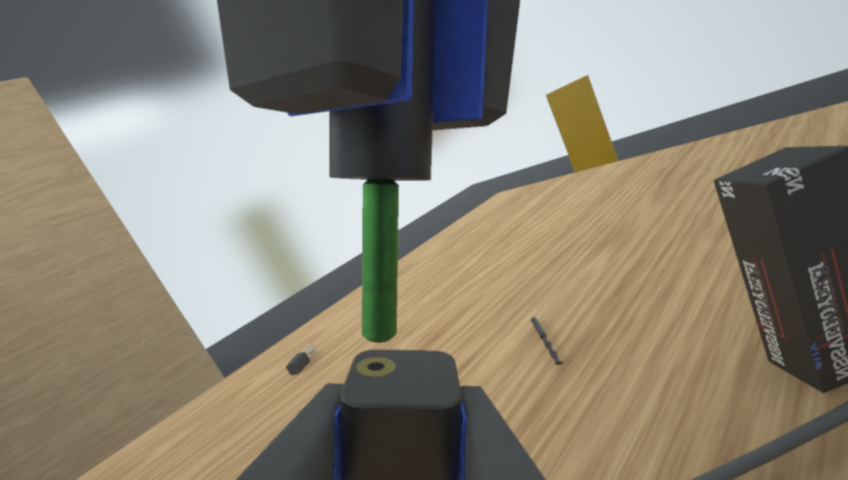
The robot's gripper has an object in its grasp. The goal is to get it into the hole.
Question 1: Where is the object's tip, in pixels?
[379, 338]
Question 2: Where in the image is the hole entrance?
[375, 366]
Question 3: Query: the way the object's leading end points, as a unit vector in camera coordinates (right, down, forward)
[-0.02, 0.99, 0.12]
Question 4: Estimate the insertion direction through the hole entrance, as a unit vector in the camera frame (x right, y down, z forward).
[-0.02, 0.99, 0.15]
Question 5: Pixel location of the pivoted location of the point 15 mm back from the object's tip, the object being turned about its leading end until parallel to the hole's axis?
[380, 206]
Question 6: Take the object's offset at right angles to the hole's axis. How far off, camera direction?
46.3 mm too close to the camera.
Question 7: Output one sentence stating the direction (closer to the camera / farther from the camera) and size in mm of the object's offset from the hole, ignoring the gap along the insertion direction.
The object is 46.3 mm closer to the camera.
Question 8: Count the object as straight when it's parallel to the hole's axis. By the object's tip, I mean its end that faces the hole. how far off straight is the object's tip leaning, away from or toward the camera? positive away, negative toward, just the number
-2°
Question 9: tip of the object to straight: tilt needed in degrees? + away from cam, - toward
+2°
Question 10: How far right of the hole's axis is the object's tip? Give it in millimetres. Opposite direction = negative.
0.5
